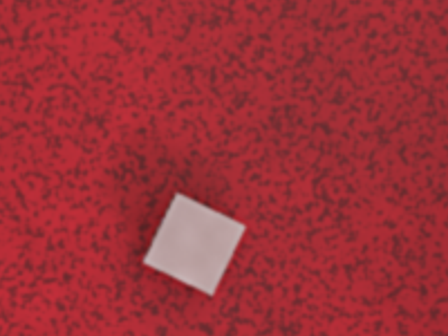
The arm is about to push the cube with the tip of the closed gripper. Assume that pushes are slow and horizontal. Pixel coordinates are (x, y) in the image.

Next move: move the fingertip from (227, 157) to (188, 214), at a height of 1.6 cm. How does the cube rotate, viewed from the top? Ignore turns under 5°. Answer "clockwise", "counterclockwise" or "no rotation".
counterclockwise
